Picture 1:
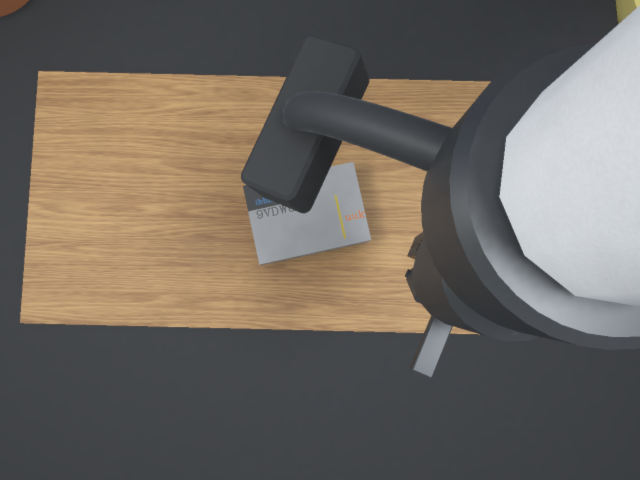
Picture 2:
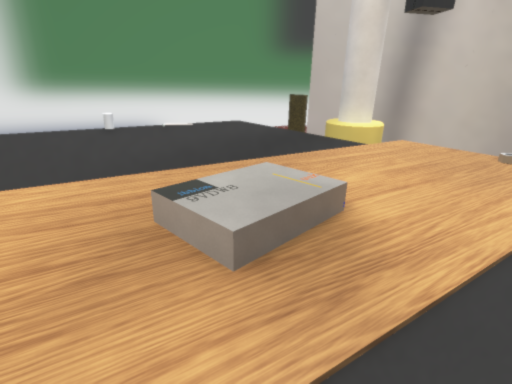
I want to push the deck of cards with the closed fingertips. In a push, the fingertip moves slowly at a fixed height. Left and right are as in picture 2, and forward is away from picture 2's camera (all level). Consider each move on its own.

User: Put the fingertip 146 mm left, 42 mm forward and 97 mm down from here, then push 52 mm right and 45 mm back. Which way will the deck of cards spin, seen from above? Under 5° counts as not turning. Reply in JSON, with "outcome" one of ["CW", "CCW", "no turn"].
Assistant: {"outcome": "no turn"}

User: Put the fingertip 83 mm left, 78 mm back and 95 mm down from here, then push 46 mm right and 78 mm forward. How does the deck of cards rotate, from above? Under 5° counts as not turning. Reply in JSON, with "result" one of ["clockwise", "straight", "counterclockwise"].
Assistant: {"result": "counterclockwise"}

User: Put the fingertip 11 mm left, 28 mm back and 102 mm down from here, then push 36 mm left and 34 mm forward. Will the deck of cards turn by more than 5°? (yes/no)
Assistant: yes

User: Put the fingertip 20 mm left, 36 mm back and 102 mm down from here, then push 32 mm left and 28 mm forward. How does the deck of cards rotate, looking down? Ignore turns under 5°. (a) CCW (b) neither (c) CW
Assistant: a

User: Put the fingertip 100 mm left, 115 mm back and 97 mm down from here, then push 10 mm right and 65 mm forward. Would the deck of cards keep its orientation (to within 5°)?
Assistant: Yes

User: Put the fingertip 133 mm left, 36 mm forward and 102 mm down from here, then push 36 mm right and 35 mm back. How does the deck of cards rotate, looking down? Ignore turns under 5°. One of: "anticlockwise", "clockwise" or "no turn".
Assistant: no turn
